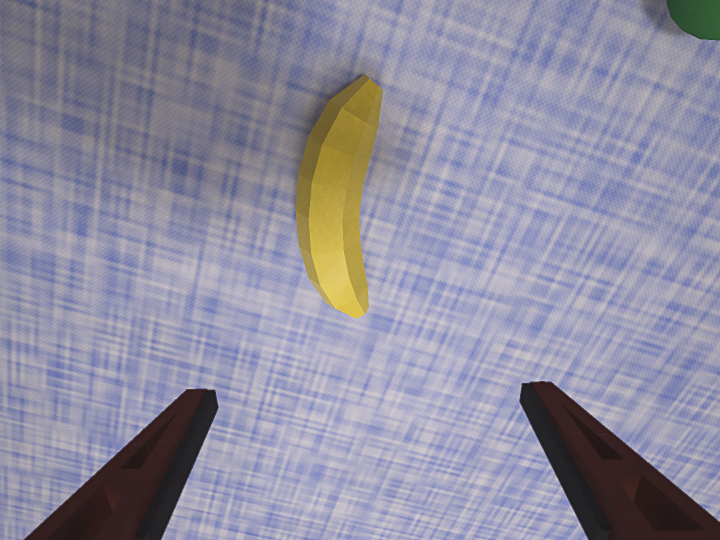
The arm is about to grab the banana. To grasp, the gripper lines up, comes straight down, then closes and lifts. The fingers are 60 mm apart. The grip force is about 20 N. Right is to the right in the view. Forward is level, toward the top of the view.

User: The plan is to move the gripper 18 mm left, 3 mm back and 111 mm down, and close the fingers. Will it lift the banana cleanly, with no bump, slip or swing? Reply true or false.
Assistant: true

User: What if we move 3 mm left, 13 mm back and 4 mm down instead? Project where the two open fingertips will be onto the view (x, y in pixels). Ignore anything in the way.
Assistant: [215, 432] and [489, 426]

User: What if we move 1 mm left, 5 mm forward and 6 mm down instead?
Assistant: [216, 359] and [507, 352]
